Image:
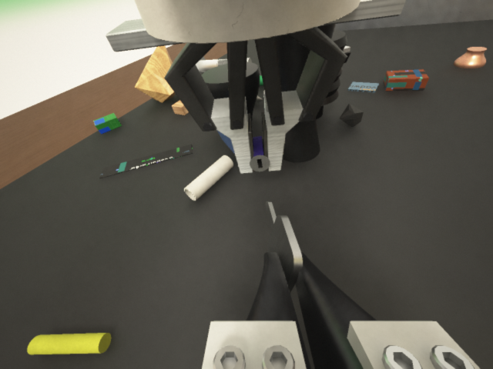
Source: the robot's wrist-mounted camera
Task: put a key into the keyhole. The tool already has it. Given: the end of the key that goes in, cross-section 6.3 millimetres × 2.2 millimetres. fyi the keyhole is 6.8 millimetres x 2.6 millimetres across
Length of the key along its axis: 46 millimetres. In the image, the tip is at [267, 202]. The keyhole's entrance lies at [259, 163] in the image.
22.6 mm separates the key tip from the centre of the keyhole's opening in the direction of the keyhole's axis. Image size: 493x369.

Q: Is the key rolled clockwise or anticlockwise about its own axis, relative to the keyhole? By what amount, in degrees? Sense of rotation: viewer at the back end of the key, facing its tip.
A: Can't tell exactly from this view: somewhere between 43.0 degrees clockwise and 15.0 degrees clockwise. A closer look or another angle would help.
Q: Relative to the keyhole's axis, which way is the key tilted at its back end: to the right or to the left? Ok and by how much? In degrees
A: right, 6.8 degrees
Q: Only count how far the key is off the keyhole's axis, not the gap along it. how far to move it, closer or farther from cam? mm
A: closer, 10 mm
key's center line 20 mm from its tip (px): [275, 231]
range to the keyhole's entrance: 12.4 cm
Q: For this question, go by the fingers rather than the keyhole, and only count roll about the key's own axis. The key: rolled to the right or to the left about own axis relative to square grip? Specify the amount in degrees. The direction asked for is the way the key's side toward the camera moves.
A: Can't tell exactly from this view: probably between 6.0 degrees right and 34.0 degrees right. I'd look again from closer, or from another side.
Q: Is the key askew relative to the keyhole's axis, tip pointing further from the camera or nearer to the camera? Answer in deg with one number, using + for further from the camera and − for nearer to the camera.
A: 4.6
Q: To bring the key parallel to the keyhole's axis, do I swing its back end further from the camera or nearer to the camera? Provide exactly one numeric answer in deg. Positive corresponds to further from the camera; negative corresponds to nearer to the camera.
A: 4.6
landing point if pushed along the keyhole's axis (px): [265, 176]
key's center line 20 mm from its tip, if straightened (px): [270, 233]
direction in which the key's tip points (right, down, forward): [-0.10, -0.60, 0.79]
